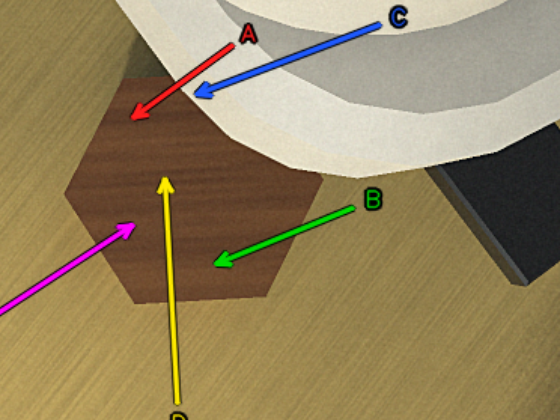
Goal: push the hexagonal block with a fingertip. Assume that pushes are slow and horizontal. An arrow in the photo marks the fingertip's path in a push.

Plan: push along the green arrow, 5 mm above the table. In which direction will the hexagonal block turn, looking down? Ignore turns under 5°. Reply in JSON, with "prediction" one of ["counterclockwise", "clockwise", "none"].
{"prediction": "clockwise"}
